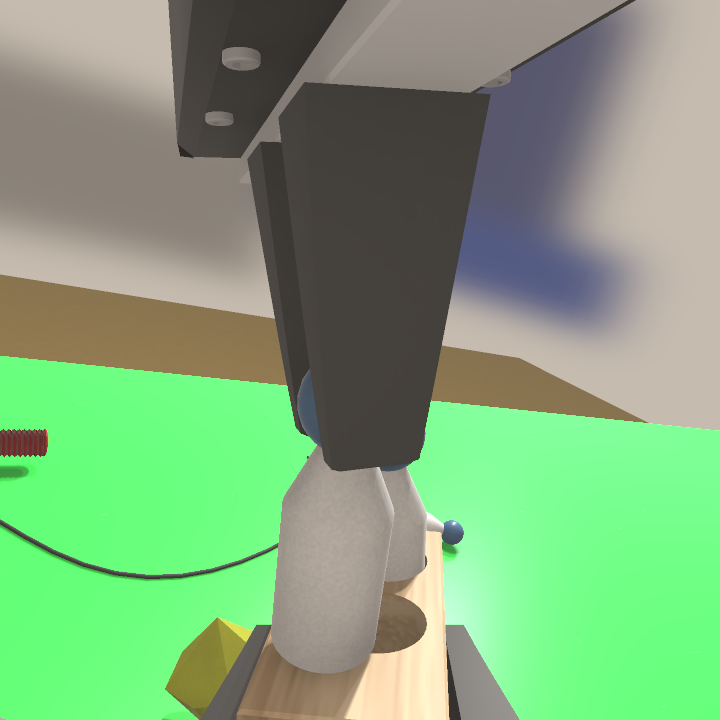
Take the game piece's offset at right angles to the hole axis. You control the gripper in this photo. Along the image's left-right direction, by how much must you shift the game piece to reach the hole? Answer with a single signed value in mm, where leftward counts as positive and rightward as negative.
-10.9 mm

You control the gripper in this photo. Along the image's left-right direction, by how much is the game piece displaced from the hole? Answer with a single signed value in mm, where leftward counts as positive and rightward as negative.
+10.9 mm

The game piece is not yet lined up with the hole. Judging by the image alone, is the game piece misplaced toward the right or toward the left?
Toward the left

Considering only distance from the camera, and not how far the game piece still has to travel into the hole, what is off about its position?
It is too close to the camera

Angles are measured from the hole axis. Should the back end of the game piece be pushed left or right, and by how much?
Left, 6°

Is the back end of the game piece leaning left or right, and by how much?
Right, 6°

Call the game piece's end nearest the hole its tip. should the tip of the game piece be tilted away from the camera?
no

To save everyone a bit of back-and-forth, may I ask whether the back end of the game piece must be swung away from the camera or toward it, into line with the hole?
Away

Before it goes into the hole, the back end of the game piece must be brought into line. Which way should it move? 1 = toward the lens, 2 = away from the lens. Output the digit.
2
